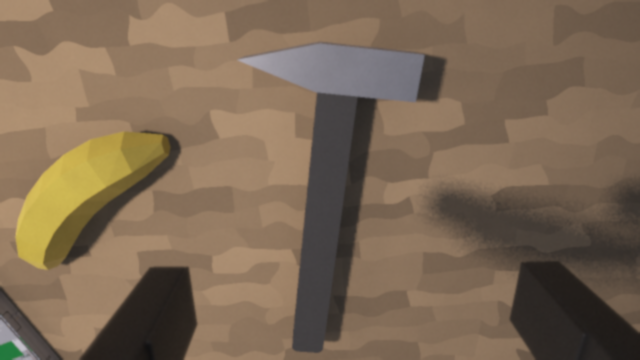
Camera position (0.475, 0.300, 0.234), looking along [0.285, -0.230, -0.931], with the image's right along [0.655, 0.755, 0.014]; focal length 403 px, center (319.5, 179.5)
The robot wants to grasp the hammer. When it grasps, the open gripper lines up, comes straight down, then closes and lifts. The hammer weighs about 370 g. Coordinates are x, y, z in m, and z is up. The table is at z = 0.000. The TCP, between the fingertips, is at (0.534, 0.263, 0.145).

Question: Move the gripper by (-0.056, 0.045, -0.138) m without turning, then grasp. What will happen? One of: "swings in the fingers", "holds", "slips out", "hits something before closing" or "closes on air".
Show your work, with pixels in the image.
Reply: Open fingertips: (246, 14) and (410, 13)
Their height above the table: 0.006 m
Way in: clear.
Between the pads: nothing. They close 0.004 m to the side of it.
Answer: closes on air

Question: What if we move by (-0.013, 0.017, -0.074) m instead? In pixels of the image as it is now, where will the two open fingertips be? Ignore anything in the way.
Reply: (248, 142) and (452, 139)

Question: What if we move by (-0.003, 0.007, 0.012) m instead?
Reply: (189, 304) and (556, 299)

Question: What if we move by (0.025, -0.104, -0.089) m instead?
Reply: (144, 325) and (300, 322)

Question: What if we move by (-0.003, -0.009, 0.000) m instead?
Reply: (161, 308) and (479, 303)
